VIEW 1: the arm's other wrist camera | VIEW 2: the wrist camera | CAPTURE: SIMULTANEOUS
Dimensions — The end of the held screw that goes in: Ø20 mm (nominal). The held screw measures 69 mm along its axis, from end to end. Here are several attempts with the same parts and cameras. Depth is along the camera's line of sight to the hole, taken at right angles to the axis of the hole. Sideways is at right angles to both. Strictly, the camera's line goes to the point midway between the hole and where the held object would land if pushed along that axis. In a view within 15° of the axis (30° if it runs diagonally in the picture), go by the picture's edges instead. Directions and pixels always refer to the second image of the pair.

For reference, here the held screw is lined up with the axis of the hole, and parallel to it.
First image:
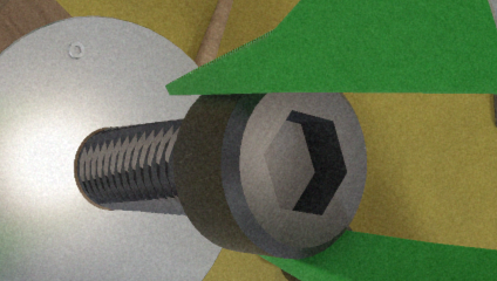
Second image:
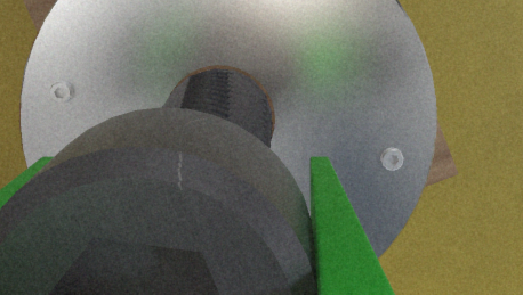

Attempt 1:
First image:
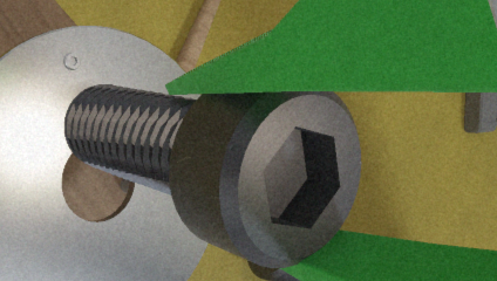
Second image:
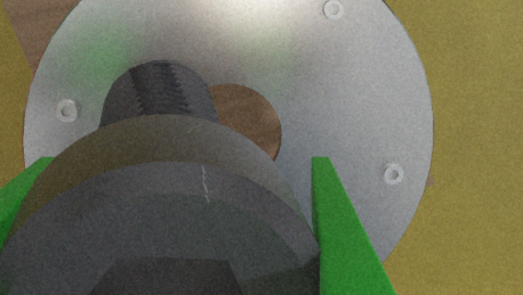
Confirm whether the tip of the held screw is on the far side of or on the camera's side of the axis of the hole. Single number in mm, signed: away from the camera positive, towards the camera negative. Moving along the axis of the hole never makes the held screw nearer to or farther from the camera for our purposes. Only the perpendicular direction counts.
-4.3
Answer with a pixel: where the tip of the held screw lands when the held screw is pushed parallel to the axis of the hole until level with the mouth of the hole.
(159, 109)
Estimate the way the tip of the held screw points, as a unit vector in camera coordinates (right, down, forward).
[-0.19, -0.16, 0.97]

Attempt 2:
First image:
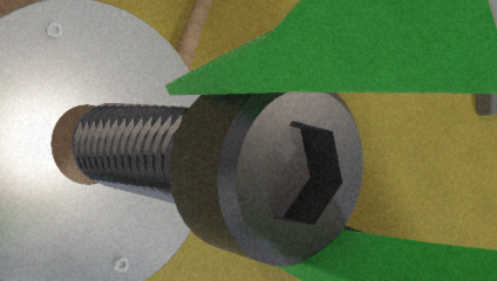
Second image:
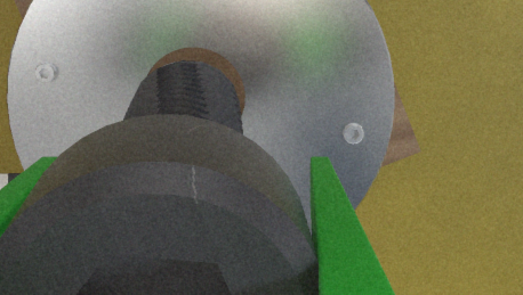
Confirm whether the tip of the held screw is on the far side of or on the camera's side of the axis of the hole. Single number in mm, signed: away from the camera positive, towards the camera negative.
0.0
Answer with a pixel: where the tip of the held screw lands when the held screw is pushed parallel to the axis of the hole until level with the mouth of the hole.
(193, 97)
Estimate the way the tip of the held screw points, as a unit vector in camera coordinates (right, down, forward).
[-0.10, -0.16, 0.98]

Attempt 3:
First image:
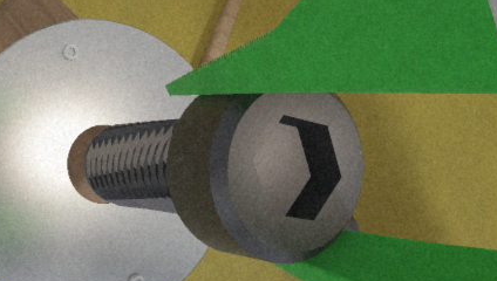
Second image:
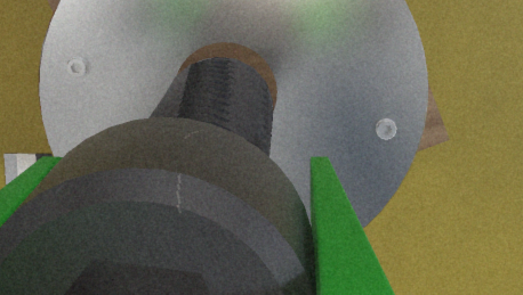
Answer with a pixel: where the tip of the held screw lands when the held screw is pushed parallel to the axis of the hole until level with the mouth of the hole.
(225, 92)
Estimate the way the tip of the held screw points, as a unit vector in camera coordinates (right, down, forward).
[0.00, -0.18, 0.98]

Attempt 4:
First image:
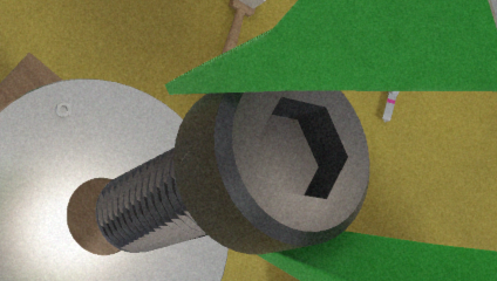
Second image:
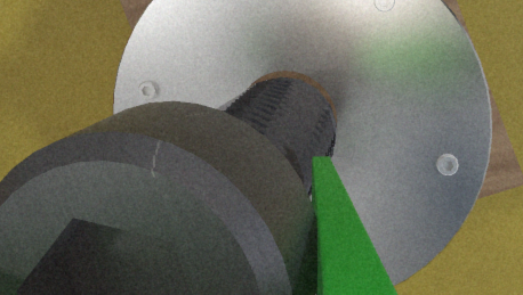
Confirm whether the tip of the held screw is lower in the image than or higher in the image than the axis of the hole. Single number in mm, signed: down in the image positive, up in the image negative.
-1.7
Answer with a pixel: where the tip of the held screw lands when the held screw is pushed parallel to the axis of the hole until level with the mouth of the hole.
(295, 112)
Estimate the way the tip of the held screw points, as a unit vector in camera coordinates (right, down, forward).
[0.21, -0.08, 0.98]

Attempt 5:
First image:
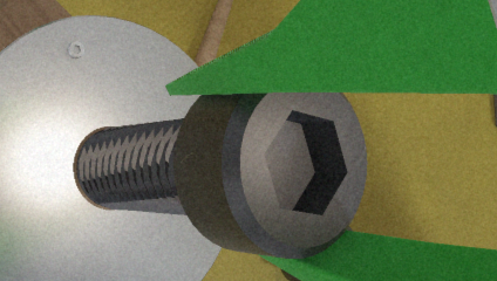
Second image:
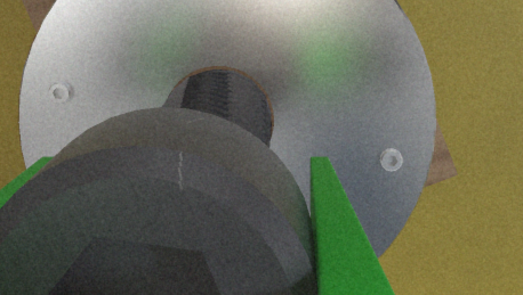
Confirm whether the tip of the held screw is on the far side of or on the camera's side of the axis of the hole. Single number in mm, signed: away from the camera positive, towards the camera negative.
0.0
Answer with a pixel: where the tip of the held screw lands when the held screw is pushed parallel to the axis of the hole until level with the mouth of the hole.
(218, 120)
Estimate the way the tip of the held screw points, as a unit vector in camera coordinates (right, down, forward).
[0.00, -0.12, 0.99]
